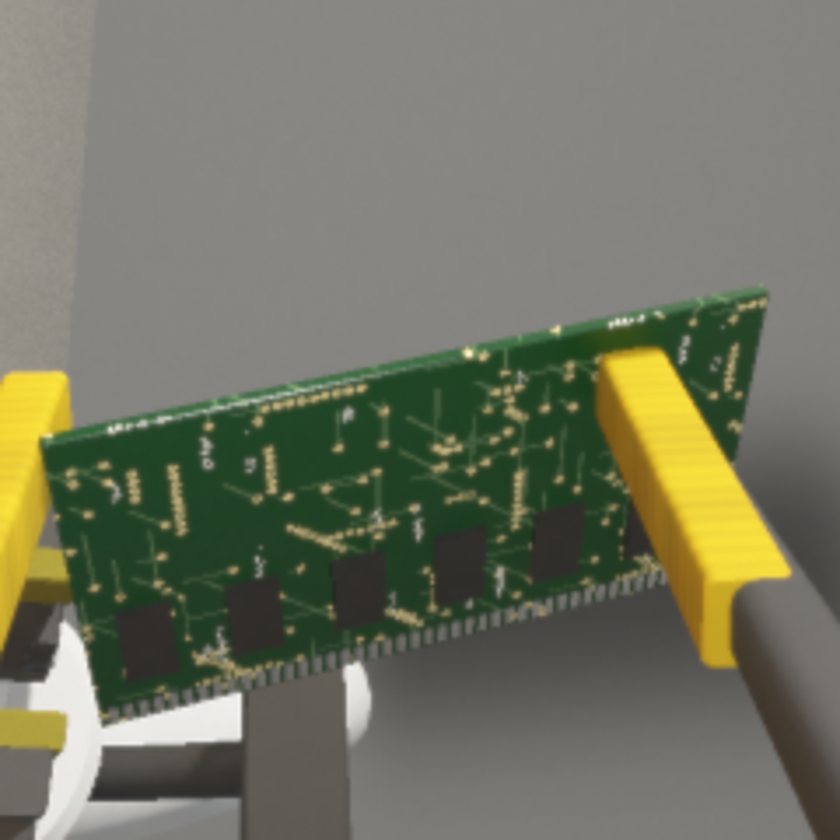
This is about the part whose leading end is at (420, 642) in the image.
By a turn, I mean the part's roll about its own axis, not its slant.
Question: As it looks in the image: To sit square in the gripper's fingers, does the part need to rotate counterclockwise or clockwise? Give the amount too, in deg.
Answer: 12° clockwise
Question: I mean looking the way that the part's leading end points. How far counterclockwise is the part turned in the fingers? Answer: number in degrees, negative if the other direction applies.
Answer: 12
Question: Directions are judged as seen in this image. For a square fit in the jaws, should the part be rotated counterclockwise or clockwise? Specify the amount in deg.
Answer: 12° clockwise
